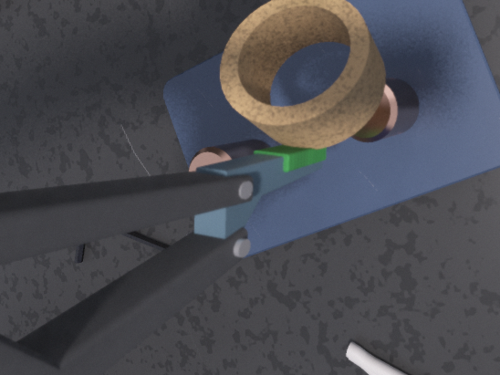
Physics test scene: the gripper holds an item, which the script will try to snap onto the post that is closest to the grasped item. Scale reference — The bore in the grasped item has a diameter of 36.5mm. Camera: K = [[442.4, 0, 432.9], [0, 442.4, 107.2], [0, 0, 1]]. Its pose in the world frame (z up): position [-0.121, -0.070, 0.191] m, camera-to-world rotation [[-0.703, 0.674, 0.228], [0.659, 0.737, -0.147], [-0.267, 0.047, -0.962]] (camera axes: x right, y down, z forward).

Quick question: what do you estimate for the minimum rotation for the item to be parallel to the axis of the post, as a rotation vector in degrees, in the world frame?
[-16, 23, 0]
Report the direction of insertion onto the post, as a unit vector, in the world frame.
[0.00, 0.00, -1.00]
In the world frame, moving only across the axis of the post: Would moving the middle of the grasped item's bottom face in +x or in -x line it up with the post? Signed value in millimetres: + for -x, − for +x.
+1
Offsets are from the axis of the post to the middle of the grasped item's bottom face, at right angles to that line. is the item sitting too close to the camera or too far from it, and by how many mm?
too far from the camera, 10 mm
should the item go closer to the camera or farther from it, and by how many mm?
closer to the camera, 10 mm
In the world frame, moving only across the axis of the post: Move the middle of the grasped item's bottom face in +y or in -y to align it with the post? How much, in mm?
+y, 14 mm
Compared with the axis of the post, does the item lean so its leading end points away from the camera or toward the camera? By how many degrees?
away, 8.2 degrees
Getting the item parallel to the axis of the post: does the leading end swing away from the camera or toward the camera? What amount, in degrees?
toward, 8.2 degrees
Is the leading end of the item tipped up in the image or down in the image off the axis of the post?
down
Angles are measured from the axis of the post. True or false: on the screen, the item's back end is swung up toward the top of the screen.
True
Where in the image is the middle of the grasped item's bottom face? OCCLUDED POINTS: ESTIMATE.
[319, 85]
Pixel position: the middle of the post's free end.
[364, 110]
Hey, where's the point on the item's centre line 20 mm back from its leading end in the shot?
[295, 55]
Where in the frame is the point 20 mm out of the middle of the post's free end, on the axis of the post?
[339, 113]
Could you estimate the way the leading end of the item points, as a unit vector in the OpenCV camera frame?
[0.14, 0.42, 0.90]
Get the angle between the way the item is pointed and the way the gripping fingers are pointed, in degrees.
28.2 degrees
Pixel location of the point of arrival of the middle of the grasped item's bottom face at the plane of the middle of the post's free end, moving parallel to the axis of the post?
[338, 85]
